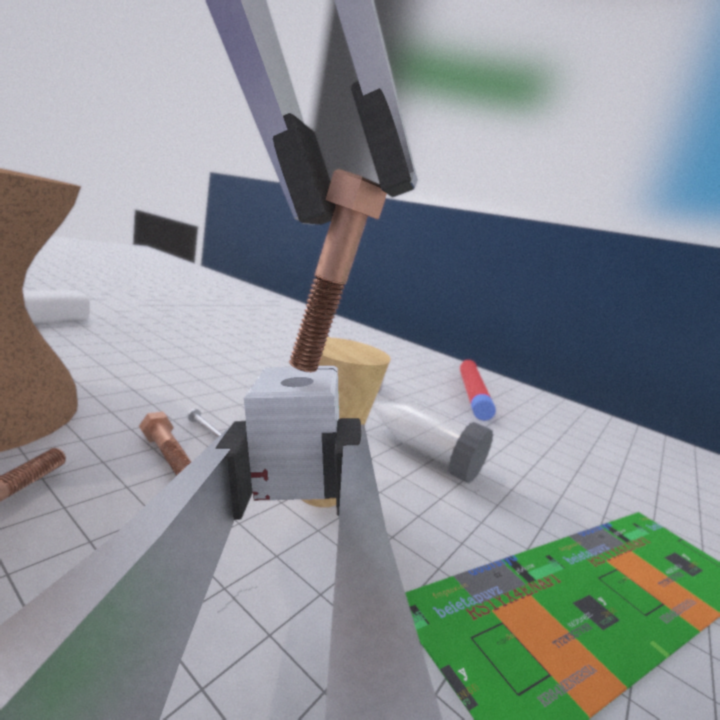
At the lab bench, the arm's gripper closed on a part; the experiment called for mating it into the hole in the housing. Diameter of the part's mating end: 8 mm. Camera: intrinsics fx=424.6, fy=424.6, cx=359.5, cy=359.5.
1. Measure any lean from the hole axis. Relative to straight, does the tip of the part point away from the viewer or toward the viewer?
away
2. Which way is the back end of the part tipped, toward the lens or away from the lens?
Toward the lens
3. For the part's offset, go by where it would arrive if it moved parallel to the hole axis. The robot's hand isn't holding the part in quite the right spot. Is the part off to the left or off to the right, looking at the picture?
It's off to the right.
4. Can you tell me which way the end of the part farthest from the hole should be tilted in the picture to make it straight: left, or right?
Left
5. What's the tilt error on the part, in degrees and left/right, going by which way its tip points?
19° left
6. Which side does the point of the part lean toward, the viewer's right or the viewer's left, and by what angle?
The viewer's left, 19°
